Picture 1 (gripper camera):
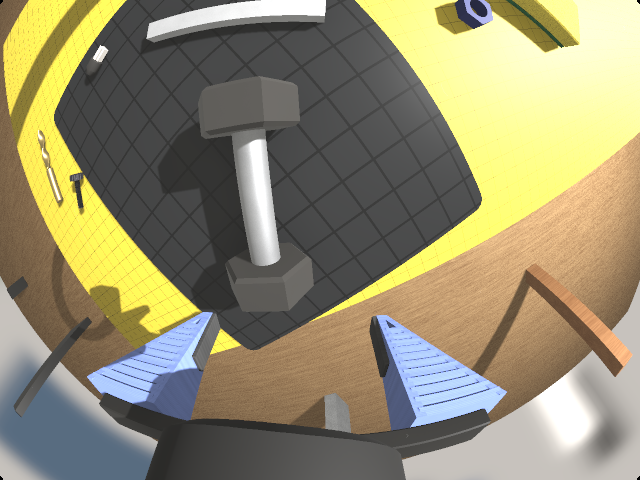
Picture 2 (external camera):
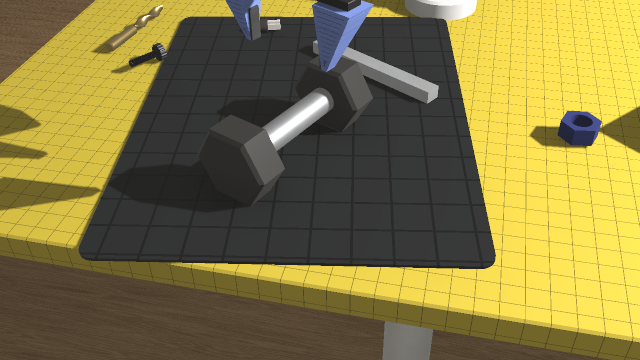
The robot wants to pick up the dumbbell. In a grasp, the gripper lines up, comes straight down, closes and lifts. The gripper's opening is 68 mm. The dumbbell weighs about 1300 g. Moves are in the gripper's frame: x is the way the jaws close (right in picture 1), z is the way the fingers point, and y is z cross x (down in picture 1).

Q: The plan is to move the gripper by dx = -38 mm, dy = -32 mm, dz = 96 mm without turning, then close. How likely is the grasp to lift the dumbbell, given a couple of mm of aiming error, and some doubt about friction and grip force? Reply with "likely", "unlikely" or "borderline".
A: borderline

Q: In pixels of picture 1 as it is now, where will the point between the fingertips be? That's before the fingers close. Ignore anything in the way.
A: (251, 197)

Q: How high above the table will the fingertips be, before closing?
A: 32 mm
